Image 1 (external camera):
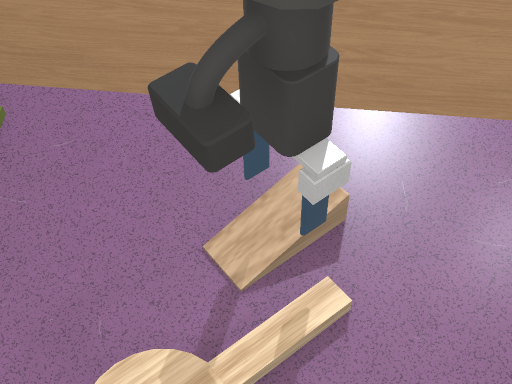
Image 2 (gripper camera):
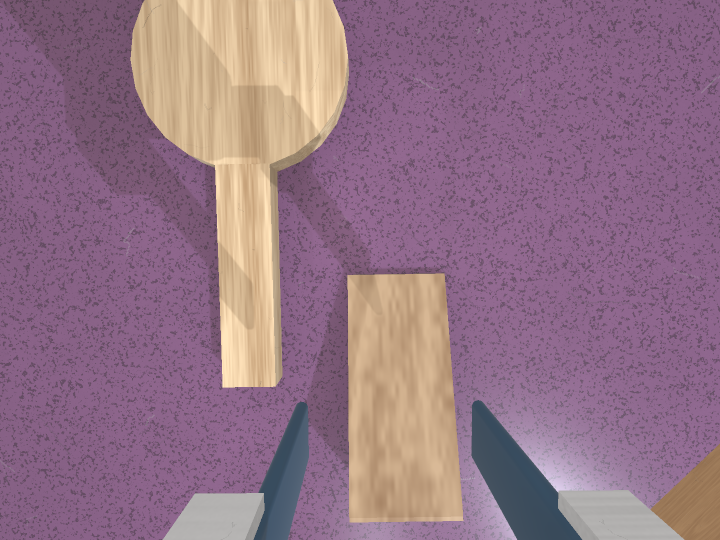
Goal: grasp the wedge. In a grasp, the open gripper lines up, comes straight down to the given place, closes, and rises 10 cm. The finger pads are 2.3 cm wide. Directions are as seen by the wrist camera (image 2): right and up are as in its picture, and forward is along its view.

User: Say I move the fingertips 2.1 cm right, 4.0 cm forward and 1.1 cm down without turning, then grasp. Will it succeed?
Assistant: No

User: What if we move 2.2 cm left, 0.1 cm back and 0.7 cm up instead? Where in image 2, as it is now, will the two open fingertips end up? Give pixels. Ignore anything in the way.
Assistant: (248, 414) and (411, 412)

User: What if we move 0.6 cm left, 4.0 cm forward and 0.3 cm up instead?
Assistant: (308, 385) and (430, 384)

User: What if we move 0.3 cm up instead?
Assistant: (308, 422) and (471, 421)

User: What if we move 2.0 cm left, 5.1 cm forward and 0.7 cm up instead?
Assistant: (286, 369) and (399, 368)
